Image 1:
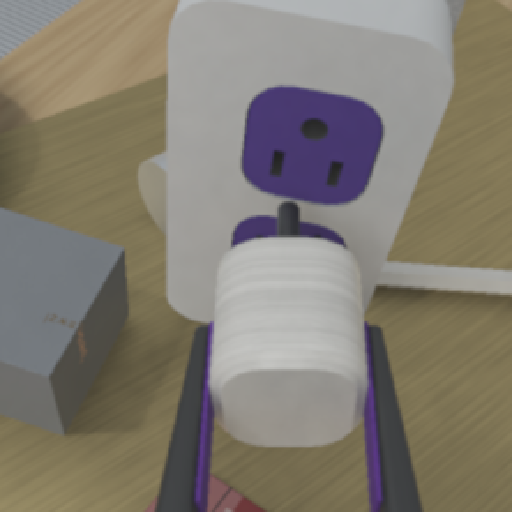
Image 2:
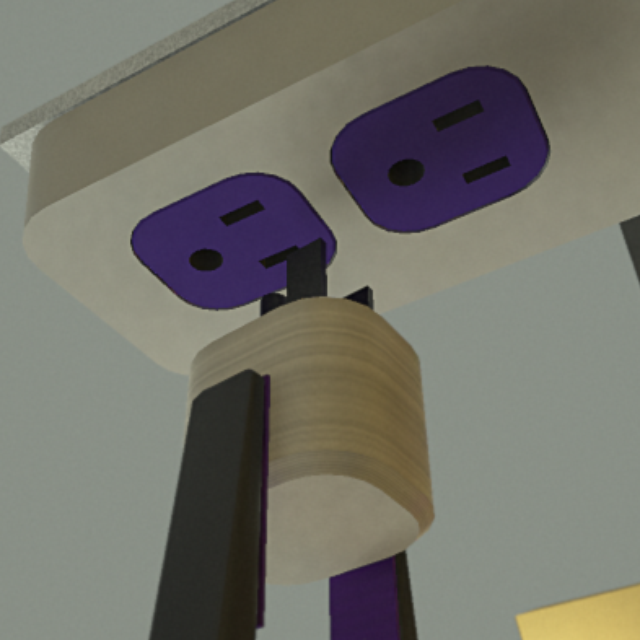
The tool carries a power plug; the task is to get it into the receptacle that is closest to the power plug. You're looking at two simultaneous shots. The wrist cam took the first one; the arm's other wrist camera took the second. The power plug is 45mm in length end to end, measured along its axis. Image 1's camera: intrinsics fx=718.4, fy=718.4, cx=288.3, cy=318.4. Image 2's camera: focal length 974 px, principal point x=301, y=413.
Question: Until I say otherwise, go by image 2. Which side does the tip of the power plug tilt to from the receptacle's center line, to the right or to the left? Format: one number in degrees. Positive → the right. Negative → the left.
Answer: 4.4

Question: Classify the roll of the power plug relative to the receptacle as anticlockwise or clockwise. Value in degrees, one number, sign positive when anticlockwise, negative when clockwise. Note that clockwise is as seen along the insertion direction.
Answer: 8.2

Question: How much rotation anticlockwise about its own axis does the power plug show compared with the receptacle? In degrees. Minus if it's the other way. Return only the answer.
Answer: 8.2

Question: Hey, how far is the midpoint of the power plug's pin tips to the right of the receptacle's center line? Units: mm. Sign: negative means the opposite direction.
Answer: 11

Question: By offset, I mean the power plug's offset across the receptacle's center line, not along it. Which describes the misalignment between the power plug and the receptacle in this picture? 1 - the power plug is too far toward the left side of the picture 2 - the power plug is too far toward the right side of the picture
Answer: 2

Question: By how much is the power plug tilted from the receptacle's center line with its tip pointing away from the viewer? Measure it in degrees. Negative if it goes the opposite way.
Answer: 4.8

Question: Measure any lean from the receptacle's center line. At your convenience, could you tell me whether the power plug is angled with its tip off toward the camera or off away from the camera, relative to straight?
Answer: Away

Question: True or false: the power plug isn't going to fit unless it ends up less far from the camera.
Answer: False

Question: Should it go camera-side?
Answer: No.
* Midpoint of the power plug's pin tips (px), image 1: x=288, y=227
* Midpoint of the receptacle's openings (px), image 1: x=309, y=151
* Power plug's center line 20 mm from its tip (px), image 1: x=288, y=300
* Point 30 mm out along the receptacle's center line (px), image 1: x=294, y=257
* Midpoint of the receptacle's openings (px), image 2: x=235, y=247
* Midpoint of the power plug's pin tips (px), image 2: x=304, y=285
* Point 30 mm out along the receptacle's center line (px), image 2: x=244, y=396
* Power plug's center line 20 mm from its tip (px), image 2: x=304, y=384
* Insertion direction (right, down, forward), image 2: [-0.08, -0.85, 0.53]
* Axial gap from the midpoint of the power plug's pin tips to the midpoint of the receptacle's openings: 12 mm
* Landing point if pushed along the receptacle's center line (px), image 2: x=298, y=227
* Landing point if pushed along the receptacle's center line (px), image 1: x=294, y=187

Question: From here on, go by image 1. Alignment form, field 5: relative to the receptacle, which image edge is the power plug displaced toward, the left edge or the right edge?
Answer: Left edge

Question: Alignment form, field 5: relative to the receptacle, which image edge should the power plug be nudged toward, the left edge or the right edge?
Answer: Right edge

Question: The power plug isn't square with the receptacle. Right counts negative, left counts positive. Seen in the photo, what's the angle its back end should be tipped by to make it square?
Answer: 6.4°

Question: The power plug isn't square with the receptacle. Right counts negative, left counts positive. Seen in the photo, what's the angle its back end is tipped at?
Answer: -6.4°
